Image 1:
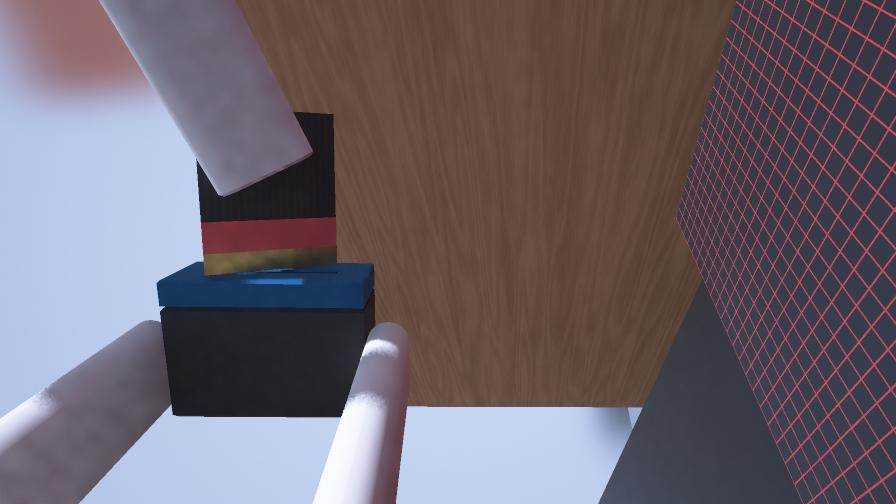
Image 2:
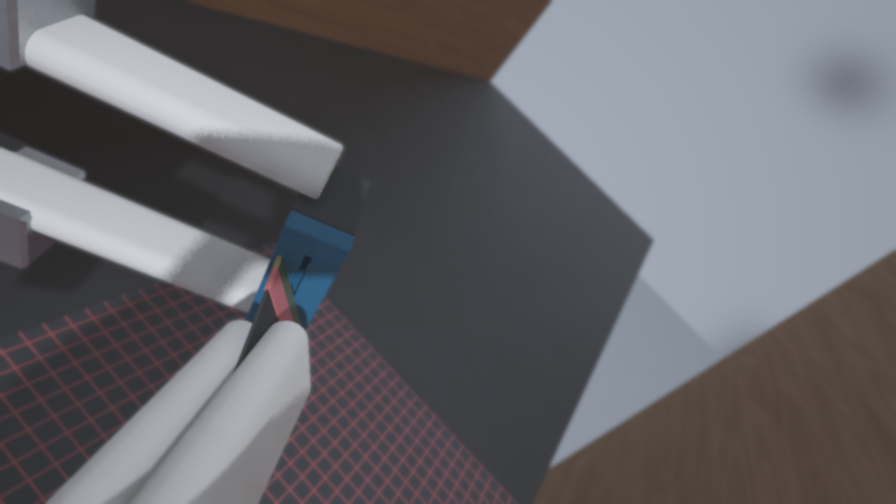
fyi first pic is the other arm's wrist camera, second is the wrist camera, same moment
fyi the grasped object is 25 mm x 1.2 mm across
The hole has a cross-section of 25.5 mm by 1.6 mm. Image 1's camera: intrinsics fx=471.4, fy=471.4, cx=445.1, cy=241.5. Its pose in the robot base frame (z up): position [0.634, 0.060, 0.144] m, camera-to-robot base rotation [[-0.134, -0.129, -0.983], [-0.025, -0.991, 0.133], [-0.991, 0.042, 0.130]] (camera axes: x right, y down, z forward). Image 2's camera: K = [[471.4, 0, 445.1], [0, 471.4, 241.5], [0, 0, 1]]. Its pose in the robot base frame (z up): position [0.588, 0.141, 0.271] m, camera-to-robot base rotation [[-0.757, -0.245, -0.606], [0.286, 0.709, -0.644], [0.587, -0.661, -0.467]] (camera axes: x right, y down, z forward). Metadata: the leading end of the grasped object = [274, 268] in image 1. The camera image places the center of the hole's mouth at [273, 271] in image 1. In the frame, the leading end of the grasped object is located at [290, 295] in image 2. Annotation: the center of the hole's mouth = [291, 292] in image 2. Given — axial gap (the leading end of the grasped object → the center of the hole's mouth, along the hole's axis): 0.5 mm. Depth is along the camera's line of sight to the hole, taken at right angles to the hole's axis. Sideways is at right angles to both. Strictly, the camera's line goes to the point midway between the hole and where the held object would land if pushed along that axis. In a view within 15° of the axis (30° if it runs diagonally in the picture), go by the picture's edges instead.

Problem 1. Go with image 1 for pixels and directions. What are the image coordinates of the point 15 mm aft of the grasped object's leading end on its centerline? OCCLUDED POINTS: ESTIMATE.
[271, 193]

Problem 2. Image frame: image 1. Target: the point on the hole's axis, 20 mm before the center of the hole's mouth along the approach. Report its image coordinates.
[266, 170]

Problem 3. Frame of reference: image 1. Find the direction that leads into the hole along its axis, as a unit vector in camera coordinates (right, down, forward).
[-0.01, 0.98, 0.21]

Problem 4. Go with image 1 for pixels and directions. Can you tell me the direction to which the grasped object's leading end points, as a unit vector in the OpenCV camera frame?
[-0.02, 0.99, 0.17]

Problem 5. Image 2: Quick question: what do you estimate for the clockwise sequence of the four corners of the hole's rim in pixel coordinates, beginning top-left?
[304, 256], [312, 259], [279, 324], [273, 322]

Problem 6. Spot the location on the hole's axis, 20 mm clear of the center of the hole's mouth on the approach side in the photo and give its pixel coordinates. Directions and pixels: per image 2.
[263, 364]

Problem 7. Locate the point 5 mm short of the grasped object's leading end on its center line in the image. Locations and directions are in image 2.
[285, 311]

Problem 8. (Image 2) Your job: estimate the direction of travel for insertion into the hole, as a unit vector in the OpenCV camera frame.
[0.03, -0.64, 0.77]

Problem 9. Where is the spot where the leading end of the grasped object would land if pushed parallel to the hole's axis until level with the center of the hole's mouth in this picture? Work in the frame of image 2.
[291, 293]

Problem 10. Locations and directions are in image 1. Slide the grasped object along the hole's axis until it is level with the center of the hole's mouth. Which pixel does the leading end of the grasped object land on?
[274, 271]

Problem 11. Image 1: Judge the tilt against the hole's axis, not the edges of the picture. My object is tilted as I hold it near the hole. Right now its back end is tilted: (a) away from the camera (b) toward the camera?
a

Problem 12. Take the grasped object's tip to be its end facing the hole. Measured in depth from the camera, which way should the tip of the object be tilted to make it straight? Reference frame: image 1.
Away from the camera

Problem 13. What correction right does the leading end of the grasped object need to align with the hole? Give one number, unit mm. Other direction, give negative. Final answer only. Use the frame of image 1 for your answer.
-0.2

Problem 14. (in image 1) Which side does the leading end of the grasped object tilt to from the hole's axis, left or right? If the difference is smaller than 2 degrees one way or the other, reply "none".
none

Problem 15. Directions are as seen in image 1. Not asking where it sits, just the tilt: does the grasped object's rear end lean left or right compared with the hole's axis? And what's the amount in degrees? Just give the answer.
right, 1 degree

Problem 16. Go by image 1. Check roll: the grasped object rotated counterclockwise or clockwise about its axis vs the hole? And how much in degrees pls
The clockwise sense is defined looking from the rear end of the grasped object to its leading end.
counterclockwise, 27 degrees

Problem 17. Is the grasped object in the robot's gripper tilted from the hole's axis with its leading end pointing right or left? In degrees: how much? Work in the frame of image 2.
left, 2 degrees

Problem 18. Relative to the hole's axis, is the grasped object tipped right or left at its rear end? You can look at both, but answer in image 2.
right
